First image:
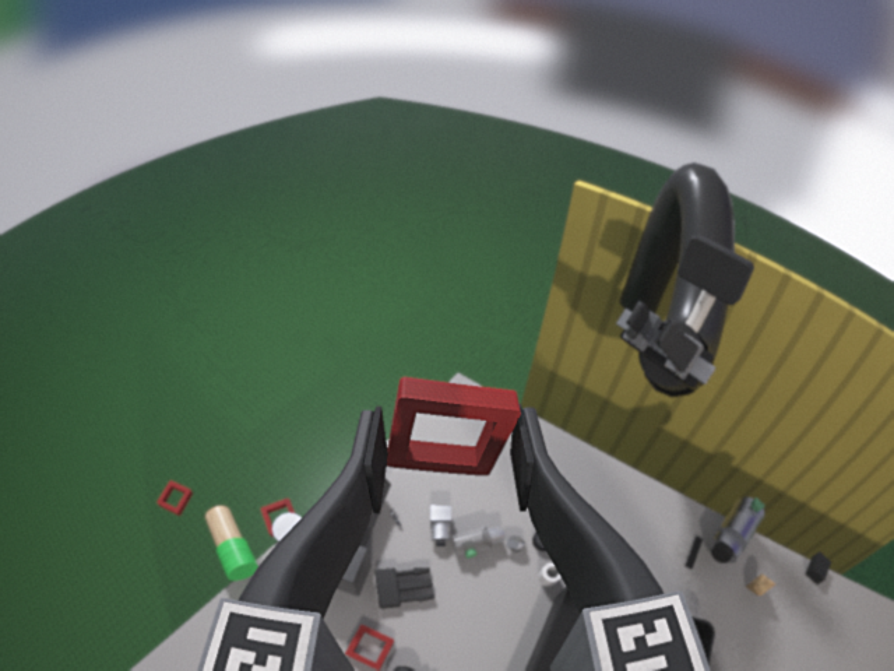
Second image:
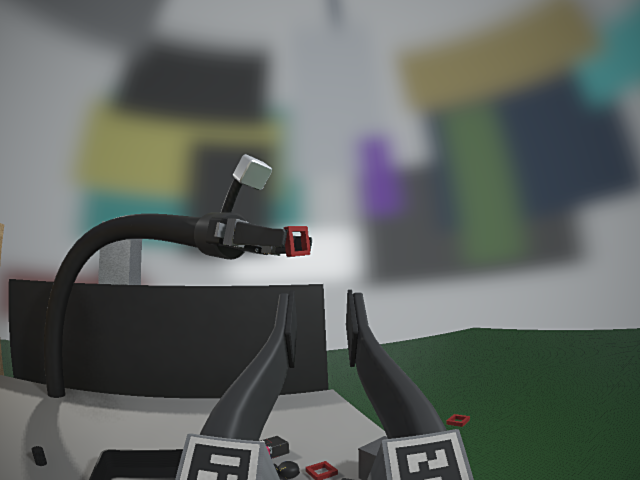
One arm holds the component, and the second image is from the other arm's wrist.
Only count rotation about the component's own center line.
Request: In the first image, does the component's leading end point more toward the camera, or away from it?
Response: Away

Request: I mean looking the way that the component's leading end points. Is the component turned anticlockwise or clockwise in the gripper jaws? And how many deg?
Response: Clockwise, 12 degrees
